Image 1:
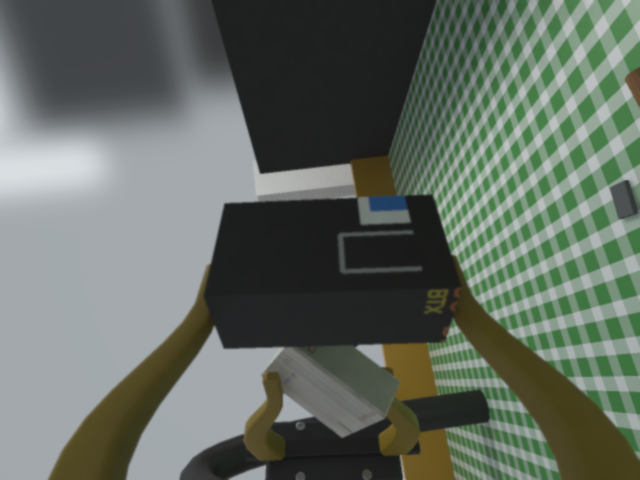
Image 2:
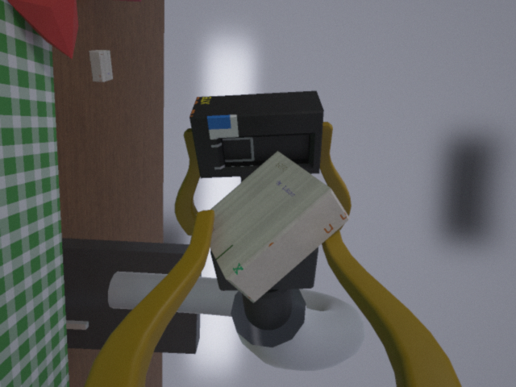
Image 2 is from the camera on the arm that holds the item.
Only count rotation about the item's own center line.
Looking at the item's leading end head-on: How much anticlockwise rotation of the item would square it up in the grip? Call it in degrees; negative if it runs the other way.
33
